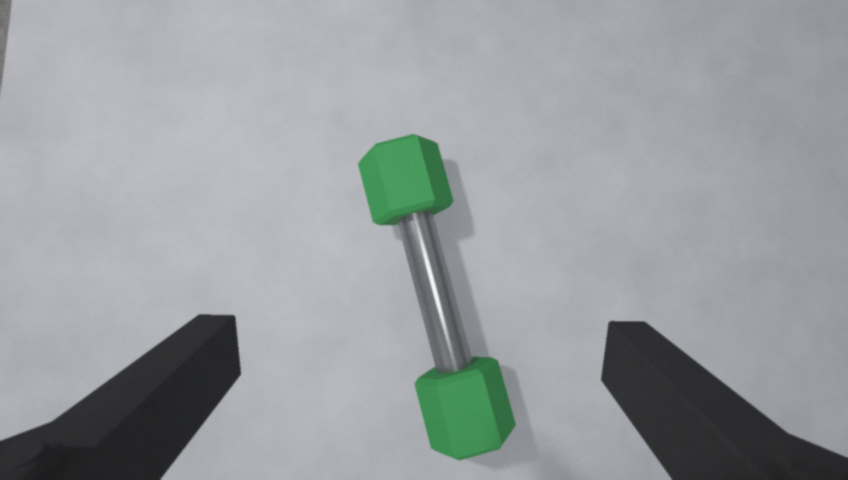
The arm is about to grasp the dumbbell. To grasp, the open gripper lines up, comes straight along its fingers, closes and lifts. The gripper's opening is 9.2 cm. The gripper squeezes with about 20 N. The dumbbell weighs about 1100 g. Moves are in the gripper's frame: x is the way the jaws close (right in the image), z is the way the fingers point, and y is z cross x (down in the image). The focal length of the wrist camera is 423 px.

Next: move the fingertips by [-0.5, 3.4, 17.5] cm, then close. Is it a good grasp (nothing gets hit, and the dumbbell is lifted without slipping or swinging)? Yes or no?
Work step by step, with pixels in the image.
Open fingertips: [347, 265] and [483, 267]
Their height above the table: 1.4 cm
Way in: clear.
The fingers overlap it by 2.7 cm from their tips.
Width at the pads: 2.9 cm
Once gripped, the pads press on it about 15° from head-on.
Weight: about 1100 g
Center of mass: [434, 290]
That's more twist than the pads can resist.
Answer: No

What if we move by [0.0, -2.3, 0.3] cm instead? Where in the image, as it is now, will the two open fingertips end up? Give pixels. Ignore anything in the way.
[236, 254] and [609, 261]

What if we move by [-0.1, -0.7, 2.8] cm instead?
[272, 280] and [568, 285]

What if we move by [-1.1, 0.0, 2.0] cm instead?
[230, 313] and [540, 318]

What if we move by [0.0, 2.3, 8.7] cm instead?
[323, 300] and [521, 303]

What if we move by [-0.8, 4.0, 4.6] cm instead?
[279, 381] and [521, 385]

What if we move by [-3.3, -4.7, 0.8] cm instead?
[98, 152] and [477, 159]

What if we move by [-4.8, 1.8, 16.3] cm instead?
[275, 245] and [419, 247]

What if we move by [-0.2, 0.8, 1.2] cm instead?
[252, 350] and [577, 355]
